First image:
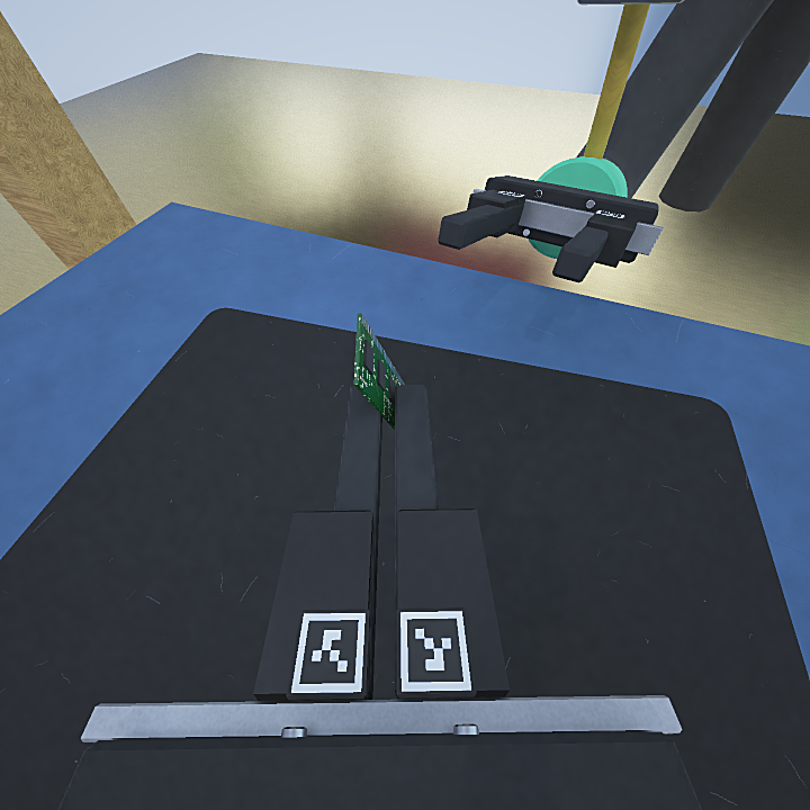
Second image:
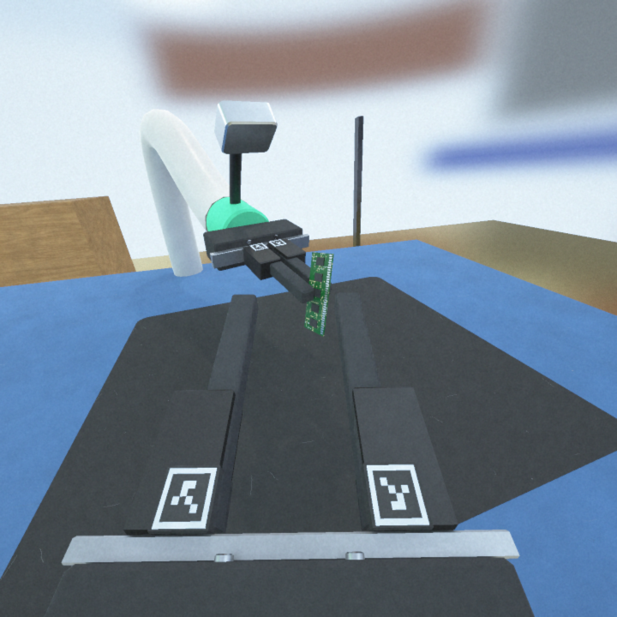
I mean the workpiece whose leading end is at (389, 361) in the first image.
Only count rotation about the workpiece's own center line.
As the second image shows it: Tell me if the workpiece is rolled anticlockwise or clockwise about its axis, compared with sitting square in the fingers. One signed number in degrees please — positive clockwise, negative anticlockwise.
17
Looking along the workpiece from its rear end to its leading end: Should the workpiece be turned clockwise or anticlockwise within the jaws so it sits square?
Clockwise
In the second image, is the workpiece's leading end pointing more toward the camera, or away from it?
Toward
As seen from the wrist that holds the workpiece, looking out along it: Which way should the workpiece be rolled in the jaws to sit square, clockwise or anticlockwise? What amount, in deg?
17 degrees clockwise
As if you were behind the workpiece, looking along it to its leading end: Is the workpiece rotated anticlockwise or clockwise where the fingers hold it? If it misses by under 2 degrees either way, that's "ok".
Anticlockwise
